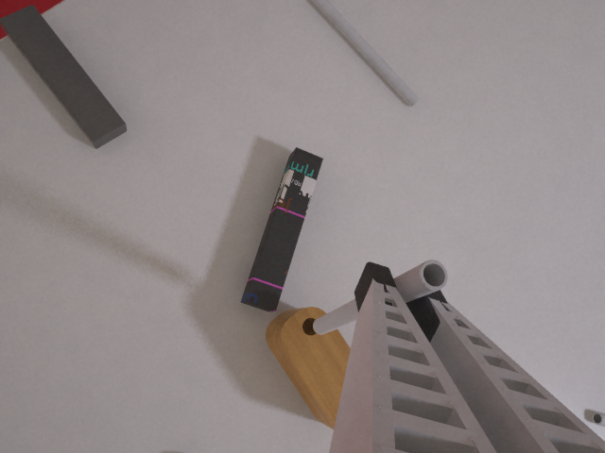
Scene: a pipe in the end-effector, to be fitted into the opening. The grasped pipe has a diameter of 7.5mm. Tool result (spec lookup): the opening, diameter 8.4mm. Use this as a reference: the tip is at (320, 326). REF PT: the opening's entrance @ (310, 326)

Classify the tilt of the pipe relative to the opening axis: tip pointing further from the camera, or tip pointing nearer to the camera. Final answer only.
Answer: further

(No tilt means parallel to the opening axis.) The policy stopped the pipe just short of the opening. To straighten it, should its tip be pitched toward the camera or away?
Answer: Its tip should be pitched toward the camera.

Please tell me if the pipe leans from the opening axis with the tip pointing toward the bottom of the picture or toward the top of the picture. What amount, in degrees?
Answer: 6° down

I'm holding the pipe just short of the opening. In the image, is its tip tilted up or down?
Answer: Down
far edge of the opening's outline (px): (319, 326)
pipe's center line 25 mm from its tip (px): (335, 319)
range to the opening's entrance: 23.2 cm
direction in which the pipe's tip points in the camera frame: [-0.21, 0.31, 0.93]
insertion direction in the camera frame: [-0.29, 0.19, 0.94]
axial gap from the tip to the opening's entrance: 13.2 mm
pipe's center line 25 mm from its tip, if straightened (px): (340, 326)
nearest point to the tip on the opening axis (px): (319, 326)
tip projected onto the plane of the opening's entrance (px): (311, 326)
